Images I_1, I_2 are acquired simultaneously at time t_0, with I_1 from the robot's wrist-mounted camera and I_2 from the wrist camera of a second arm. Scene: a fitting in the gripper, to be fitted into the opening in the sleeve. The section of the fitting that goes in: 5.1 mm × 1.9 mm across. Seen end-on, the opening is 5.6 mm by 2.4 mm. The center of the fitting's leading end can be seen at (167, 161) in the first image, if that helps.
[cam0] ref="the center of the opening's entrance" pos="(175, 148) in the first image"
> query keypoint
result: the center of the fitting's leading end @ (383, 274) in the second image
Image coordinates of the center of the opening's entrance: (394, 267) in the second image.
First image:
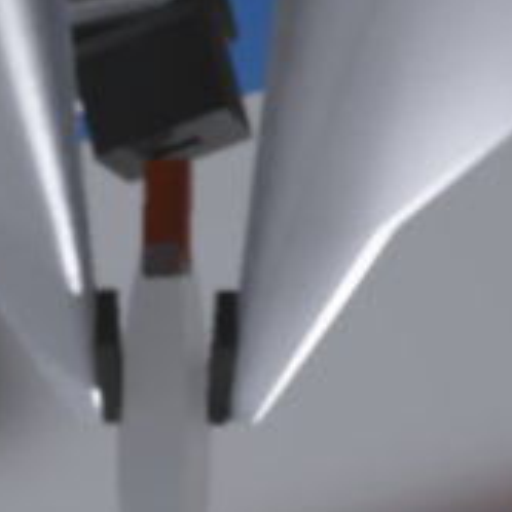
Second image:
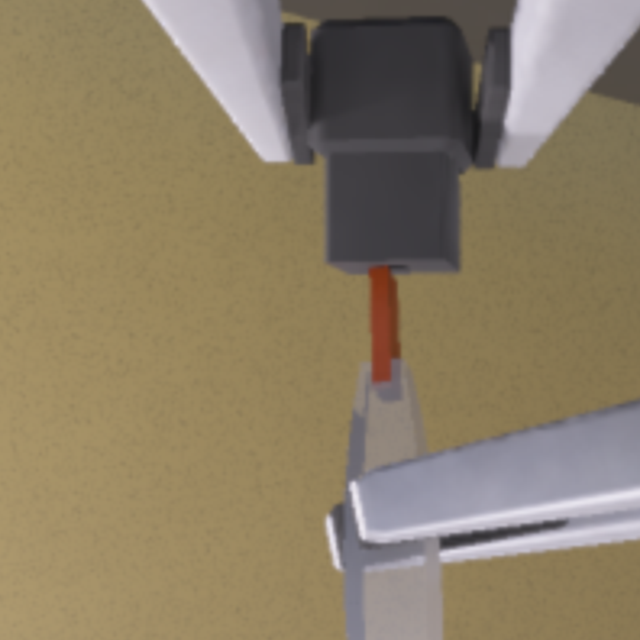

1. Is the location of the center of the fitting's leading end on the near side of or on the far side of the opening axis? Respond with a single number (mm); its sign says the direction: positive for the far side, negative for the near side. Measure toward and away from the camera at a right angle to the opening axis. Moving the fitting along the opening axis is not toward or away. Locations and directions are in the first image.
1.3

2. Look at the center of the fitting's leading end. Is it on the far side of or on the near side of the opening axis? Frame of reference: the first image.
Far side

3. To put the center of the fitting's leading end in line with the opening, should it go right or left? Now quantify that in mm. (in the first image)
1.2 mm right

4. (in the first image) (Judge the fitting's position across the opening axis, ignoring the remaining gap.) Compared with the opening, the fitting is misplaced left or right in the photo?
Left
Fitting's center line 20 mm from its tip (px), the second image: (390, 468)
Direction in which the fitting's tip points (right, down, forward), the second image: [-0.04, -0.94, 0.35]
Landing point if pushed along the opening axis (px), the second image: (383, 266)
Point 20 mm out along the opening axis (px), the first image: (222, 322)
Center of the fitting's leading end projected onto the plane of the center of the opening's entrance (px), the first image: (165, 154)
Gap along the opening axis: 0.8 mm
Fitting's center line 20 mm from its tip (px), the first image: (165, 341)

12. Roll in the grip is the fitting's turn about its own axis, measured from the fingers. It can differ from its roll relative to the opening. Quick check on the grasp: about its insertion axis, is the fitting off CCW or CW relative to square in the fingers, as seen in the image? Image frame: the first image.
CCW

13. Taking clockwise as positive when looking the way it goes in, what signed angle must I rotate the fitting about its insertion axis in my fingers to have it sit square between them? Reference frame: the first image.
22°
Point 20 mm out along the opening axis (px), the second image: (394, 464)
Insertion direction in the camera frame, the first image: [-0.25, -0.96, 0.08]
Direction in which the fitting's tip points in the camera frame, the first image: [0.01, -1.00, 0.07]

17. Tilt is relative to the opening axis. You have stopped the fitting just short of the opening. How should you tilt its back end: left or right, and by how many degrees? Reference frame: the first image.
Right, 15°

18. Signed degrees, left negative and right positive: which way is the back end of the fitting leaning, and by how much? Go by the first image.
-15°
